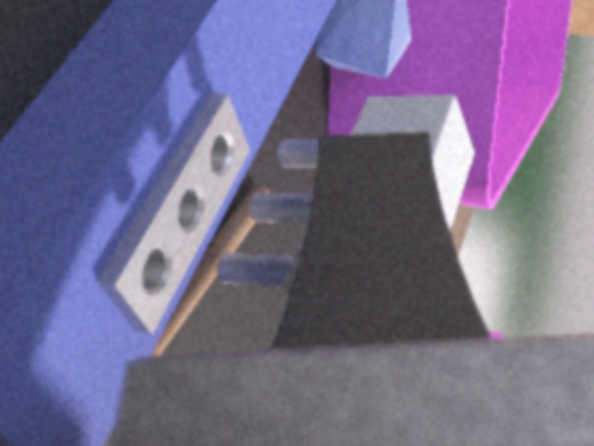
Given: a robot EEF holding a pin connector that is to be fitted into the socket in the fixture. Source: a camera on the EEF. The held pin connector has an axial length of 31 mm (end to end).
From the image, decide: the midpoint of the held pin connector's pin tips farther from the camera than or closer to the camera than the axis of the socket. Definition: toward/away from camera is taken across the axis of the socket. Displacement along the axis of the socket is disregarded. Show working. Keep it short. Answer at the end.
Leading end at (257, 207), socket at (191, 208)
Gap along the axis ≈ 10.8 mm
Pushed straight in, it lands at (198, 196)
Its miss has a component of 3.7 px farther from the camera
Scale that way ≈ 3.1 px/mm
Offset = 3.7 / 3.1 = 1.2 mm
Answer: farther
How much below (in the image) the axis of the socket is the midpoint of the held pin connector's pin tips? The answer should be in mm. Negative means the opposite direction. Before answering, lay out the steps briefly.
Leading end at (257, 207), socket at (191, 208)
Gap along the axis ≈ 10.8 mm
Pushed straight in, it lands at (198, 196)
Its miss has a component of 12.8 px up in the image
Scale that way ≈ 6.12 px/mm
Offset = 12.8 / 6.12 = 2.1 mm
Answer: -2.1
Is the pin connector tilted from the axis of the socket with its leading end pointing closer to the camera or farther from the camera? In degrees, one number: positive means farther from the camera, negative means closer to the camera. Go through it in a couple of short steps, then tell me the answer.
If it were straight, the pin connector would be seen about 65° from end-on
It's seen about 55° from end-on
Its tail end leans 65 - 55 = 10° closer to the camera, so its leading end points farther from the camera
Answer: 10
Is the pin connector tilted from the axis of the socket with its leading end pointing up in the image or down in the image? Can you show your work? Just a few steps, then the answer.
Leading end at (257, 207)
10 mm back along its center line: (311, 209)
If it were straight, that would be at (315, 217)
The difference has a component of 7.1 px up in the image
At about 6.36 px/mm, that's 7.1 / 6.36 = 1.1 mm
Its tail end leans asin(1.1 / 10) = 6° that way, so its leading end points down in the image
Answer: down
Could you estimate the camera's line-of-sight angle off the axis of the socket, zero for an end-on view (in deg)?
61°
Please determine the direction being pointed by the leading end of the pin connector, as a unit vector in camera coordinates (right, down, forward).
[-0.92, -0.02, 0.38]
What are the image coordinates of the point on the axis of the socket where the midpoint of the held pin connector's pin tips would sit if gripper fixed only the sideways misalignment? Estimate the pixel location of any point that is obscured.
(252, 219)
